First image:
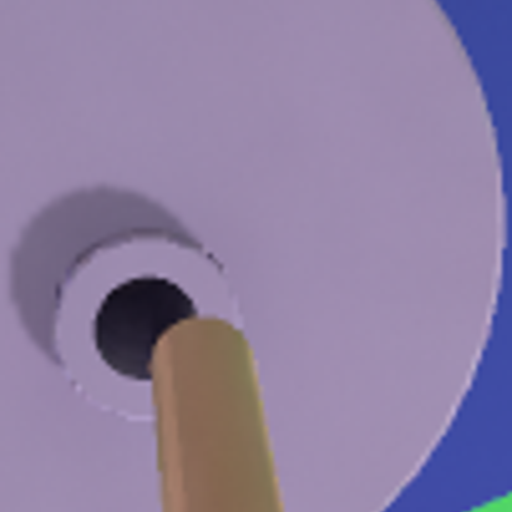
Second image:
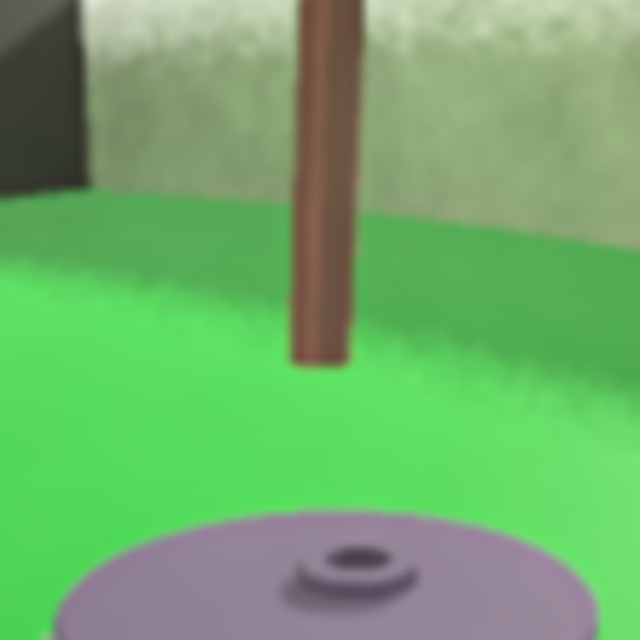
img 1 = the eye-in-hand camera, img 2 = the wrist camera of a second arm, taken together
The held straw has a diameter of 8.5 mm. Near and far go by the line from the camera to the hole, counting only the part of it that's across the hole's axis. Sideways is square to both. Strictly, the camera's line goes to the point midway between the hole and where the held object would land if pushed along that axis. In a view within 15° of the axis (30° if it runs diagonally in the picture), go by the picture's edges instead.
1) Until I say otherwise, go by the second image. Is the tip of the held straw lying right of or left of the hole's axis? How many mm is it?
left, 4.8 mm

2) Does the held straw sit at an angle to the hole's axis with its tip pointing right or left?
left

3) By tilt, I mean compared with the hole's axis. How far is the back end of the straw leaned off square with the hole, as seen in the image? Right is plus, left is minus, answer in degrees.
3°

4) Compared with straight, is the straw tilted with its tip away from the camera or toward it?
It's tilted with its tip away from the camera.
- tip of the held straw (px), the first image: (202, 366)
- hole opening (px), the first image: (146, 328)
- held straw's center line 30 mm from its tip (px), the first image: (219, 489)
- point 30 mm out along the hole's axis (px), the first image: (185, 425)
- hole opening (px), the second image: (358, 558)
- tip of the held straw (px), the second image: (320, 361)
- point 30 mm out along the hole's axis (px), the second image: (356, 350)
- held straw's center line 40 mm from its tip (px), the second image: (330, 64)
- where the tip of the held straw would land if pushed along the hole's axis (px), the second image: (324, 560)
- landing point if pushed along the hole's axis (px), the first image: (163, 279)

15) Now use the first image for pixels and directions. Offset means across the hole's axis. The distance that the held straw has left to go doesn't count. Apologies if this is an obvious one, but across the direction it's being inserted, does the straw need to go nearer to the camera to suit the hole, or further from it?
further

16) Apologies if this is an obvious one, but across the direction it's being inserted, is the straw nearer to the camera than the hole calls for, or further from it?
nearer
